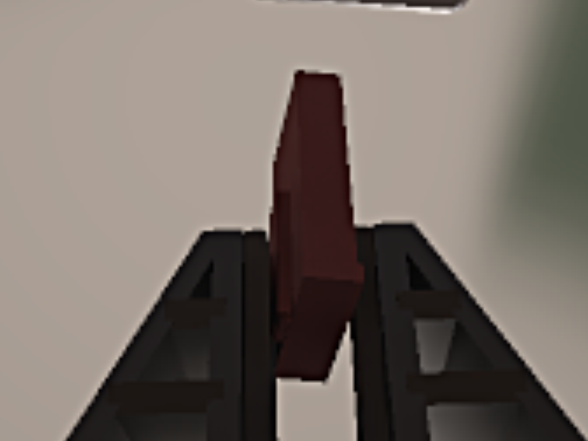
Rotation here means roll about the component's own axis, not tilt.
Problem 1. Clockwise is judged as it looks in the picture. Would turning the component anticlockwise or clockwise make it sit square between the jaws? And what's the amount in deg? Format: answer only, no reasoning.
anticlockwise, 12°
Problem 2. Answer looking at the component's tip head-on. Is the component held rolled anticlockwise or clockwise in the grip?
anticlockwise
